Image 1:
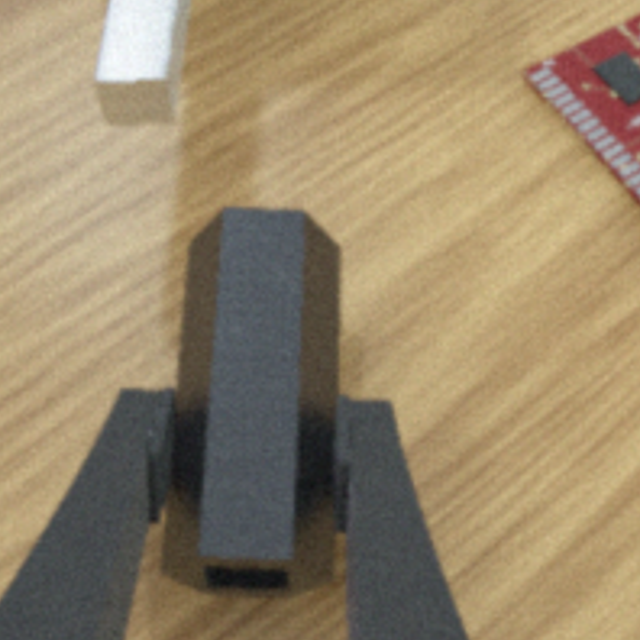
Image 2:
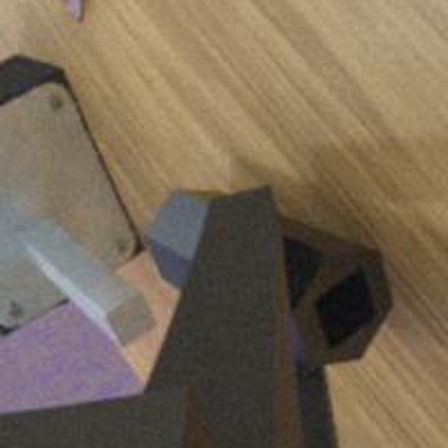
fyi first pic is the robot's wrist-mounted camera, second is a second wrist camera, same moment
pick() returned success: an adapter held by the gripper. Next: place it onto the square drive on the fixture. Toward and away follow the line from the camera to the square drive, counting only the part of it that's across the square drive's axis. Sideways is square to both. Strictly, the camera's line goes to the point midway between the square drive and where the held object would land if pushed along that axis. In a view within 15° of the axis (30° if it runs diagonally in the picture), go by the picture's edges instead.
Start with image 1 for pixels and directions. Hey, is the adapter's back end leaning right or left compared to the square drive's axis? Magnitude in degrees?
1 degree right
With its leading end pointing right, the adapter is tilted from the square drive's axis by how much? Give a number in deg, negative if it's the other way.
-1
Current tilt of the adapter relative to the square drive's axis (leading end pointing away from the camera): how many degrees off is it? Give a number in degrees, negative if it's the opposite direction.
-1
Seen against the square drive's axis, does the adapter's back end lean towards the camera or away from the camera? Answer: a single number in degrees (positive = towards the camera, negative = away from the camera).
-1
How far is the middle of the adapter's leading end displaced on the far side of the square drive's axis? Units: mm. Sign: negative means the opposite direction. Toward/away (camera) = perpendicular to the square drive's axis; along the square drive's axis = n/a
12.4
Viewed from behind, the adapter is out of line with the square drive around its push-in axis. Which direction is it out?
Clockwise
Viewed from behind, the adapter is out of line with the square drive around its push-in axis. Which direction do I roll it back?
Counterclockwise
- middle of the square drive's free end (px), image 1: (134, 102)
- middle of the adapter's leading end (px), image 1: (265, 242)
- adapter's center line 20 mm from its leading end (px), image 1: (257, 378)
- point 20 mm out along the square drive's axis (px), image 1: (115, 229)
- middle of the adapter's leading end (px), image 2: (189, 234)
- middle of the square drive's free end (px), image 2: (132, 320)
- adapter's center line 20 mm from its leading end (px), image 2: (247, 262)
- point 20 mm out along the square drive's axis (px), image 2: (177, 358)
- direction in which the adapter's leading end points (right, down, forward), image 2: [-0.58, -0.06, 0.81]
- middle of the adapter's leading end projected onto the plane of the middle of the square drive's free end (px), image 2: (162, 218)
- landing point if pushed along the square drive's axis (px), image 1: (269, 173)
